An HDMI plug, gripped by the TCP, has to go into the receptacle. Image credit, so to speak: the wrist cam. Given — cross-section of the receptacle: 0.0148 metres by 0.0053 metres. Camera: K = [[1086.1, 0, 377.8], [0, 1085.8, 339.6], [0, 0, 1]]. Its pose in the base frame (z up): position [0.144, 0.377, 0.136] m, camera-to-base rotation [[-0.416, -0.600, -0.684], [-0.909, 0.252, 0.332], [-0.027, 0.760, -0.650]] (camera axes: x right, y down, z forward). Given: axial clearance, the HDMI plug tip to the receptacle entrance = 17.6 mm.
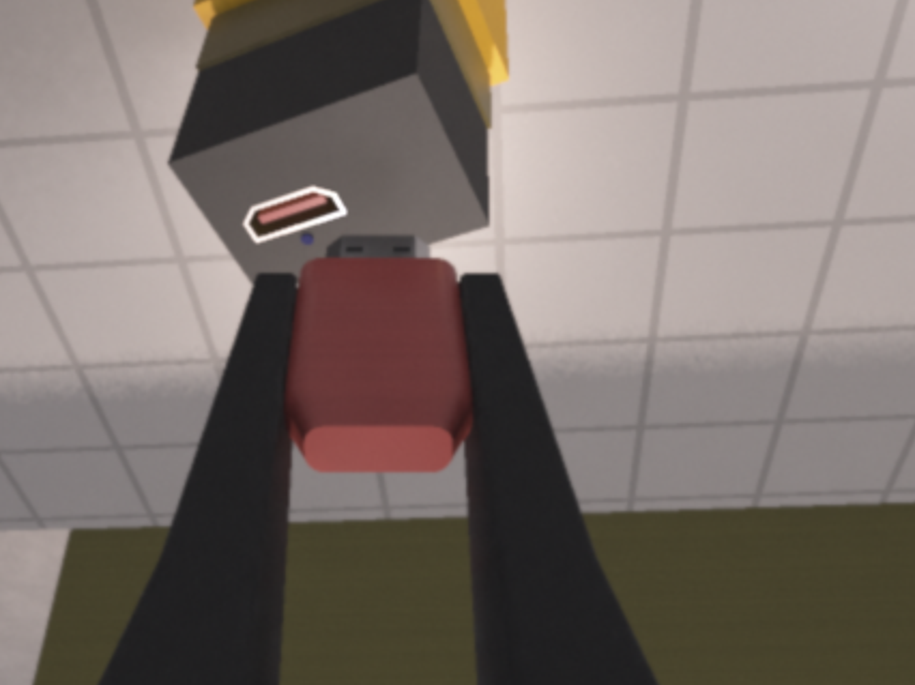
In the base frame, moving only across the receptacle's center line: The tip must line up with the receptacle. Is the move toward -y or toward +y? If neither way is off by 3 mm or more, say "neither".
+y
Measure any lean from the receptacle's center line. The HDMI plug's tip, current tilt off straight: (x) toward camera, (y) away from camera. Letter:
y
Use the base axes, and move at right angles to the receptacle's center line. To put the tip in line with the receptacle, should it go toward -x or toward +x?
-x
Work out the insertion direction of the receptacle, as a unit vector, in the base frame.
[-0.08, 0.00, -1.00]
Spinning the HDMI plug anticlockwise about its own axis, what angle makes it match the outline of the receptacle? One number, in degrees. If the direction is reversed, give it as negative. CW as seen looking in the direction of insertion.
24
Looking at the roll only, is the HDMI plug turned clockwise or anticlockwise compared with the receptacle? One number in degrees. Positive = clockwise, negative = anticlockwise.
24
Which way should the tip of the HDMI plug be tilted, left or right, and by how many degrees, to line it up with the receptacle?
Right, 2 degrees
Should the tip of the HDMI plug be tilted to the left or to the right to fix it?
The tip should be tilted to the right.
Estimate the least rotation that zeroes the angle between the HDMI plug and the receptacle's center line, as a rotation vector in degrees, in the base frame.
[-8, -9, 1]
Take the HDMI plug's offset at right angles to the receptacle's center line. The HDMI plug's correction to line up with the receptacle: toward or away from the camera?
Away
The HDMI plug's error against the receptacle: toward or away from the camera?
Toward
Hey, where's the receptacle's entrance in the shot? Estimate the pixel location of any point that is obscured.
(291, 212)
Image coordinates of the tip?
(378, 249)
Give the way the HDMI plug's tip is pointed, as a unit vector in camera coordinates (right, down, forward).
[0.00, -0.55, 0.84]
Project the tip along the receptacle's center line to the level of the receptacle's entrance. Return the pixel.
(385, 171)
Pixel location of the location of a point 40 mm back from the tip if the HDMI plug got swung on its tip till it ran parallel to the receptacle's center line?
(355, 486)
